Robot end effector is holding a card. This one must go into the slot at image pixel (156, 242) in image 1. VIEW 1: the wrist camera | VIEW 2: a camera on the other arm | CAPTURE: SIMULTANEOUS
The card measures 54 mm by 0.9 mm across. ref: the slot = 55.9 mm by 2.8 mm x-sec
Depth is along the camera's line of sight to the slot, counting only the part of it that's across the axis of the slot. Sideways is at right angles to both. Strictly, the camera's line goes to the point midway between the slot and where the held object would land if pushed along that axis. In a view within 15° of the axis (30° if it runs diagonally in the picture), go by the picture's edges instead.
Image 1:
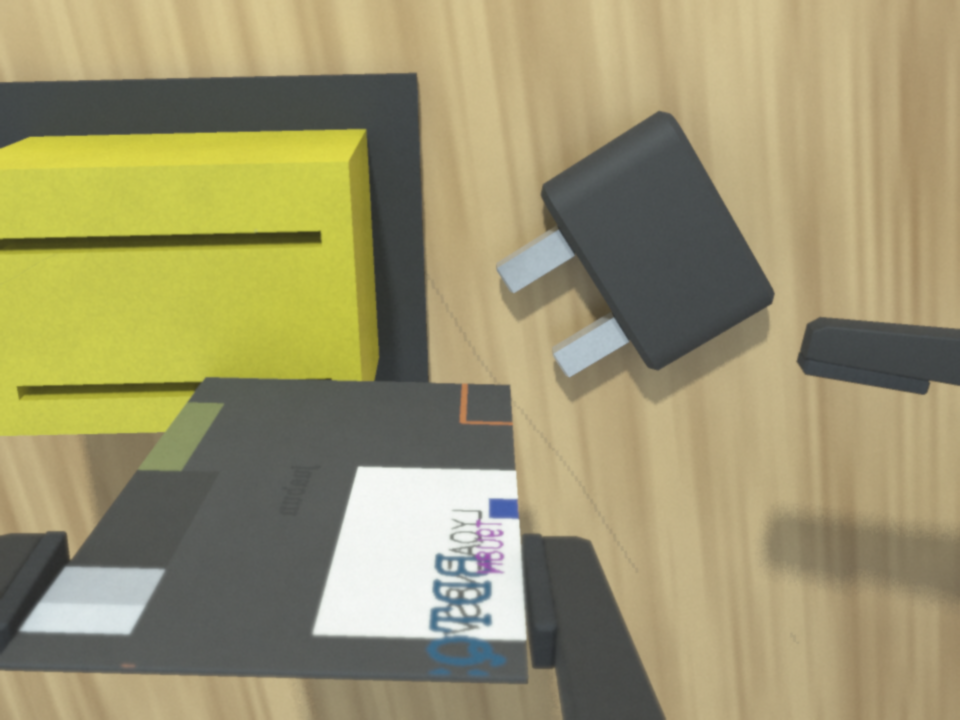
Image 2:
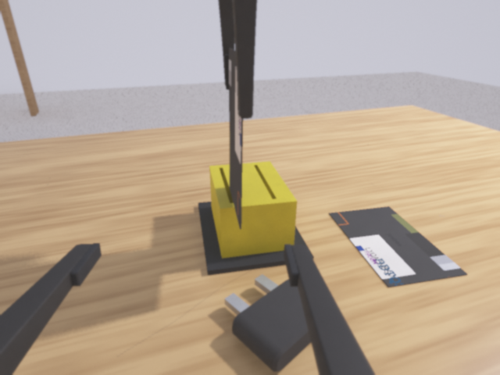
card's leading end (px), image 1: (358, 382)
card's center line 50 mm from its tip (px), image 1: (315, 511)
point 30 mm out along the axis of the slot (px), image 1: (100, 294)
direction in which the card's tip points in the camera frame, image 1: [0.01, -0.32, 0.95]
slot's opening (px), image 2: (264, 180)
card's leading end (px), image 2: (234, 205)
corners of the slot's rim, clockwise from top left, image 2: (253, 165), (257, 164), (276, 198), (272, 199)
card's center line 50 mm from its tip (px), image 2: (235, 123)
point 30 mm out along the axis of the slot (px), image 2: (264, 139)
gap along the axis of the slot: 1 mm
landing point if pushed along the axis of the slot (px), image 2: (234, 206)
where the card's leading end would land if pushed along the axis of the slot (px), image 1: (358, 381)

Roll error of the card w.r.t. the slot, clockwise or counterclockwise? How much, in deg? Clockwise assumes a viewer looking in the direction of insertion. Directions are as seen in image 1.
clockwise, 3°

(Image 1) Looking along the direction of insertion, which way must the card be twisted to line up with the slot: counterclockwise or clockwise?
counterclockwise

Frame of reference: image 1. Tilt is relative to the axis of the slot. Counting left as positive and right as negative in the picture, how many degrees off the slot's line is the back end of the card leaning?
2°

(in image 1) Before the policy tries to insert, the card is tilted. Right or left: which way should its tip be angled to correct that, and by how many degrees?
Left, 2 degrees

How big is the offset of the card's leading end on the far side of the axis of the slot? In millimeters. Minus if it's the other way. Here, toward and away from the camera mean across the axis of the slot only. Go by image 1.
4

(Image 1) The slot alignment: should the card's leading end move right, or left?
left

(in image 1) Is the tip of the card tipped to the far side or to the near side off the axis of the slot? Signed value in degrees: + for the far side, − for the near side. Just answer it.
1

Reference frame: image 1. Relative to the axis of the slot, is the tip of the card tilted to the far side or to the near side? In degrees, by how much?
far side, 1°

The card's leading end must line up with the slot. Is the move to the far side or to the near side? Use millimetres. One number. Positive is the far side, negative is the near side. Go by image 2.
37

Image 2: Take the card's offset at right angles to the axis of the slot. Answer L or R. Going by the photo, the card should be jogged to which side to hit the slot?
R

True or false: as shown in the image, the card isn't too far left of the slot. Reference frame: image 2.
False

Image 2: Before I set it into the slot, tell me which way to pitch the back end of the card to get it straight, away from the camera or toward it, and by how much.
Toward the camera by 2°
